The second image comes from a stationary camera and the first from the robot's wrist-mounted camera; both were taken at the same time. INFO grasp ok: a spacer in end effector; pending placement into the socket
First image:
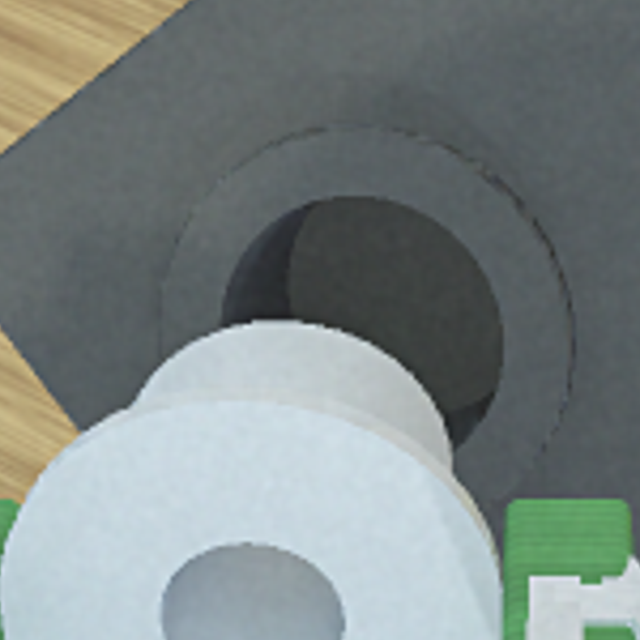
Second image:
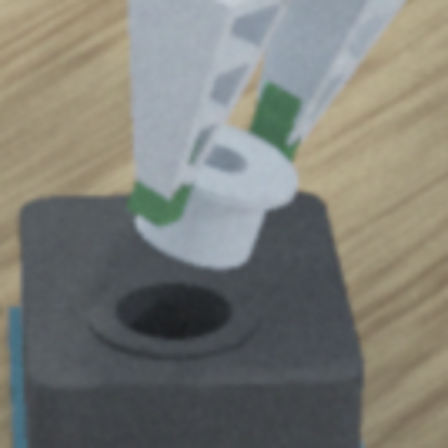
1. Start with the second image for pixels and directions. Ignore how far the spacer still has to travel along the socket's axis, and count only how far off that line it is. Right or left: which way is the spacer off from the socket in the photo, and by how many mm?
Right, 4.0 mm
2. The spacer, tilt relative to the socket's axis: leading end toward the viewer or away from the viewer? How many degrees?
0 degrees
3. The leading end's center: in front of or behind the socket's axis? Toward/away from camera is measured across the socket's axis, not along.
in front
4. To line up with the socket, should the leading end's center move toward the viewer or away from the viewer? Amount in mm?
3.1 mm away
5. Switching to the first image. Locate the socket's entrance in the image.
[360, 339]
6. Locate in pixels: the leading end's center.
[288, 466]
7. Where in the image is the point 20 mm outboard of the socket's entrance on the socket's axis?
[292, 403]
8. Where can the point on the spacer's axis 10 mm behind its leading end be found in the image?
[270, 541]
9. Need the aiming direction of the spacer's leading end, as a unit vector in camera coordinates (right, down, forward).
[0.00, -0.41, 0.91]
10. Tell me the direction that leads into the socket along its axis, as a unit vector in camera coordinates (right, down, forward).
[0.16, -0.17, 0.97]
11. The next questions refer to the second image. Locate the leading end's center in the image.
[192, 235]
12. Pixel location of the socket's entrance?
[173, 310]
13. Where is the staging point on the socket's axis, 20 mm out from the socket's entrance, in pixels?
[174, 228]
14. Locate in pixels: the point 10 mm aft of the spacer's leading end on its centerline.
[207, 195]
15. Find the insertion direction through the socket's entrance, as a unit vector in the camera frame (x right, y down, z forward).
[0.03, 0.86, 0.50]
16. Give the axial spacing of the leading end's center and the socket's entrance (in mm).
20.1
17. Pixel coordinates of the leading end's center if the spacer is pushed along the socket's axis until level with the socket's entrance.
[191, 318]
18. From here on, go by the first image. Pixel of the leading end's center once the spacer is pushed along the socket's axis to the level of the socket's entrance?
[356, 395]
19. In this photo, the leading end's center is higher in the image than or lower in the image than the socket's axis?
lower
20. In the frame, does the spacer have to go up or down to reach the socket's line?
It has to go up in the frame.
